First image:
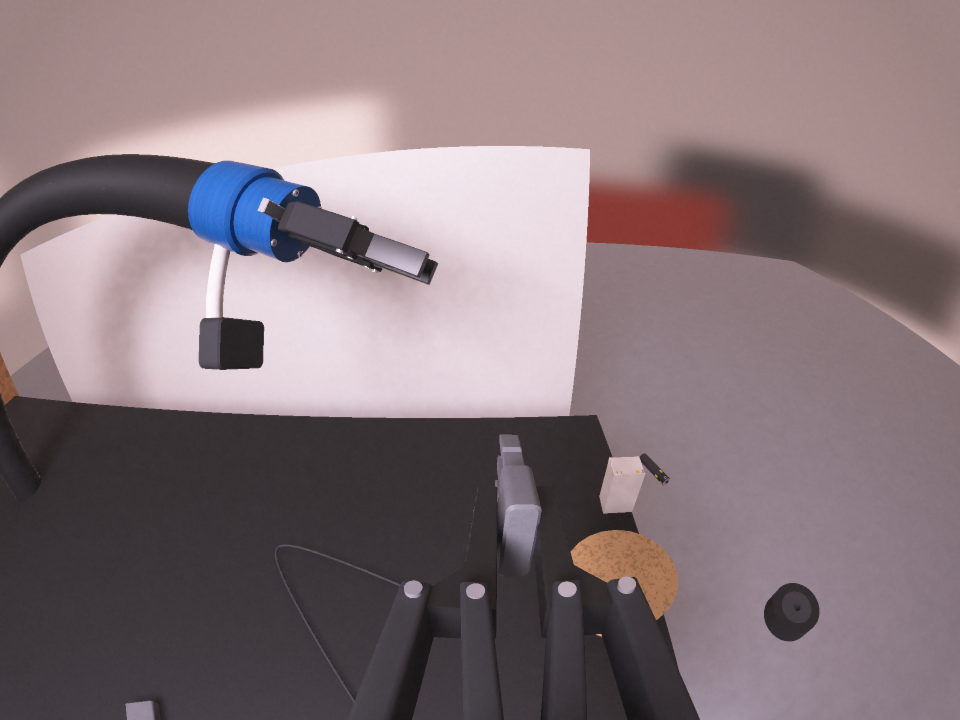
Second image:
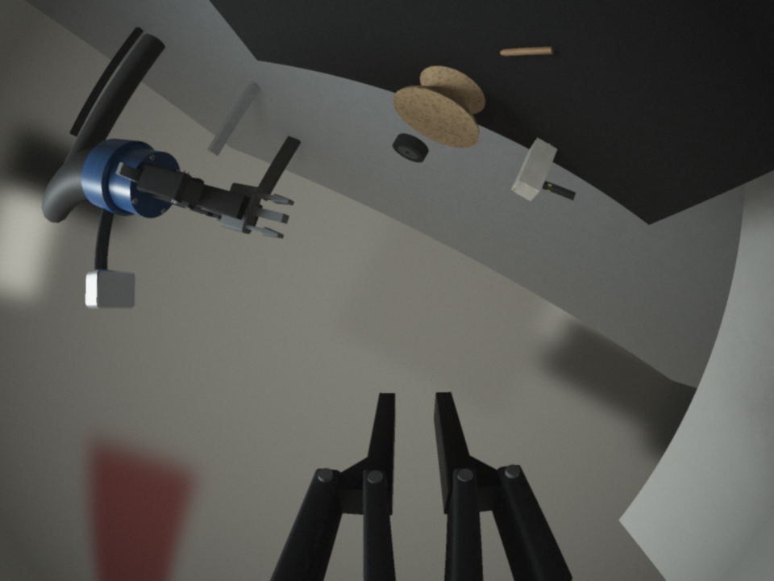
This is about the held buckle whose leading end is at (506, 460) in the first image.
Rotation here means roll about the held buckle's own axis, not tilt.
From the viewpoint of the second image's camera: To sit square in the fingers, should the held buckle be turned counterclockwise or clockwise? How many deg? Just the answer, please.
Clockwise, 4 deg
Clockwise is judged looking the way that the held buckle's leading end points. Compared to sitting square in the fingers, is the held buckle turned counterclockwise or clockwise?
Clockwise
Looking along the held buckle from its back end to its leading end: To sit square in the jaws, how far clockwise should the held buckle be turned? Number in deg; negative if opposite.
-4
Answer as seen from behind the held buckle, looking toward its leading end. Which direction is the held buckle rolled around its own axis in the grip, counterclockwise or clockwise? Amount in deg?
Clockwise, 4 deg
